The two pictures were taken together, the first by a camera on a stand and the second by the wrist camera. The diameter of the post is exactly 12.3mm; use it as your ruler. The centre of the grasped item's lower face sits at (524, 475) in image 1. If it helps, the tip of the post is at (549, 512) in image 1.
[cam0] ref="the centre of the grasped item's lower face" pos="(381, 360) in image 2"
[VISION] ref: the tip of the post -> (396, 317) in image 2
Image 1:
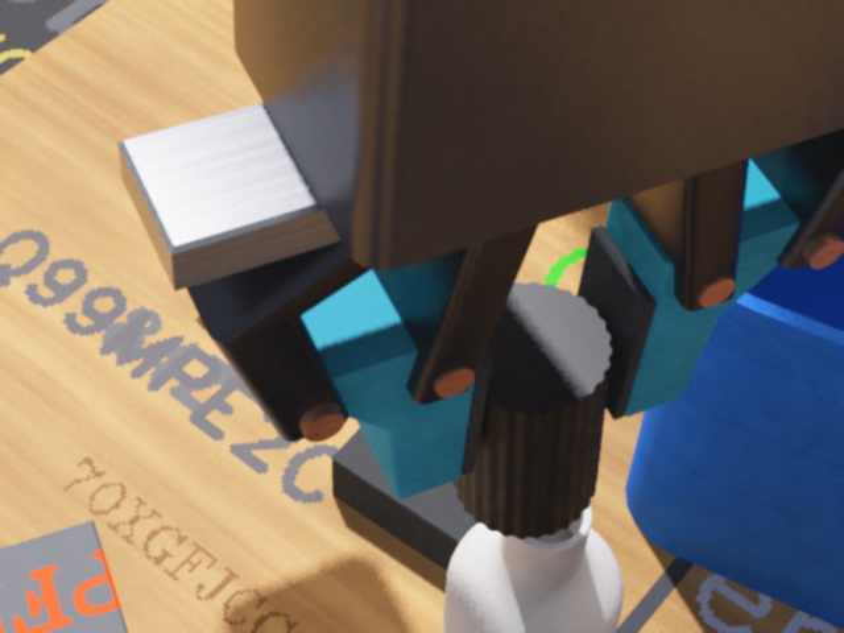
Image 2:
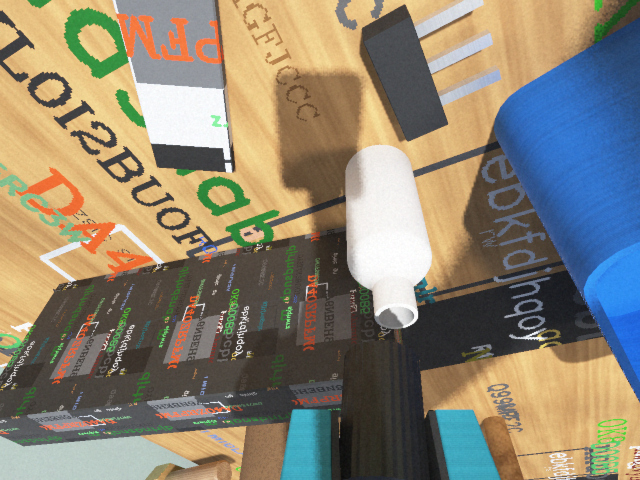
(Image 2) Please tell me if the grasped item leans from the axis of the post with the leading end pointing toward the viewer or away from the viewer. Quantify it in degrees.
away, 1°
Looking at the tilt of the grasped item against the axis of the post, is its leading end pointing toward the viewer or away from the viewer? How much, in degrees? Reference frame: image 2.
away, 1°
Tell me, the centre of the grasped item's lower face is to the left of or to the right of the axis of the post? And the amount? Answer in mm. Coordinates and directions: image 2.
left, 5.2 mm
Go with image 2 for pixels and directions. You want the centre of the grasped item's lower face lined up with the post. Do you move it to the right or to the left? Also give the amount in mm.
right, 5.2 mm
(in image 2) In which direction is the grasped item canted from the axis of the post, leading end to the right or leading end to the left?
right
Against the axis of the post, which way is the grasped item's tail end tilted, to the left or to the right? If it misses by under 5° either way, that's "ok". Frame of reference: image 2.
ok
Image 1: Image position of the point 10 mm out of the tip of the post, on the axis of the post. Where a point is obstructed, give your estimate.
(556, 474)
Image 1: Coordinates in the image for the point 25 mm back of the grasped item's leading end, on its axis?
(529, 368)
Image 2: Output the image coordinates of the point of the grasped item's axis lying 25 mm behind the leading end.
(382, 466)
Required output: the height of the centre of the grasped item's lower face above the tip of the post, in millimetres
13.6 mm
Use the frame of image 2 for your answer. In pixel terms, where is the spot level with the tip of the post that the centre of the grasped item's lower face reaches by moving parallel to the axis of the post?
(377, 317)
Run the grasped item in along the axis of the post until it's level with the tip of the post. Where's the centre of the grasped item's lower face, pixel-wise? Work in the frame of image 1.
(516, 526)
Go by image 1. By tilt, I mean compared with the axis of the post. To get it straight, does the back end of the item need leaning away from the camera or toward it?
Away from the camera
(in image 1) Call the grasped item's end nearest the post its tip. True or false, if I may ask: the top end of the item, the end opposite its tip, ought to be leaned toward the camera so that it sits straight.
False
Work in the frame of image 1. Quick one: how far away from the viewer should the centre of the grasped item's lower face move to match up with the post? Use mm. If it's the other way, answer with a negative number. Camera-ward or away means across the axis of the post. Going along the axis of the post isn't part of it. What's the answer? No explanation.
3.3
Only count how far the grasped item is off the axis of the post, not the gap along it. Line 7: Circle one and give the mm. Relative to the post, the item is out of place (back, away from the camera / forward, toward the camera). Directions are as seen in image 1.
Forward, toward the camera, 3.3 mm
